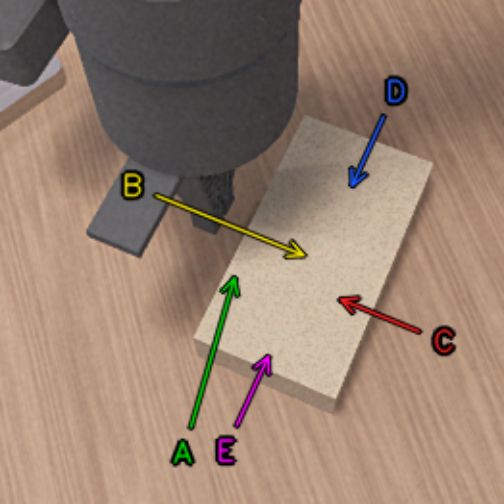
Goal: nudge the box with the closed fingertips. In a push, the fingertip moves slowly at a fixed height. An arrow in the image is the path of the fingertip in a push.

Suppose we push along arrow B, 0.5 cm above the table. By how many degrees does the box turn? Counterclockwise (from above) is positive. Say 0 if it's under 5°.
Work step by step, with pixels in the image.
The push goes from (155, 195) to (303, 255).
In the image, it goes mostly right.
The center of mass is at (318, 257). Projected to the push's height, it's at (317, 264).
The push's line passes through the center of mass.
Pushing right, through the center of mass, slides it with almost no turn.
Answer: 0
